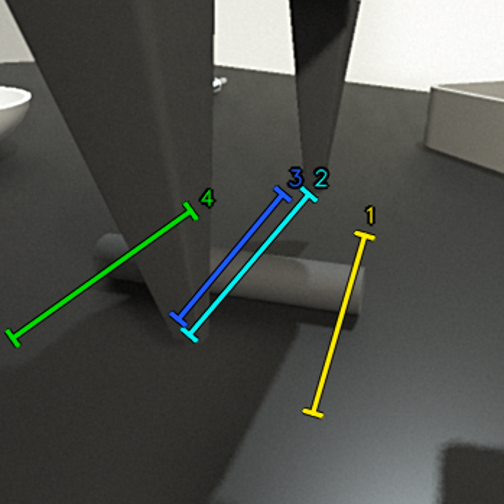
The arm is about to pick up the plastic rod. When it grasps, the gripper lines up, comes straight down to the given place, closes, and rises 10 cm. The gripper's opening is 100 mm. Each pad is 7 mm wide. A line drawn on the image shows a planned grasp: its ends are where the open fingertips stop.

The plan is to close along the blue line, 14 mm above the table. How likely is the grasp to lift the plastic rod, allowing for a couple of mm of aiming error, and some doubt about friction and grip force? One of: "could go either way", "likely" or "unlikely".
unlikely
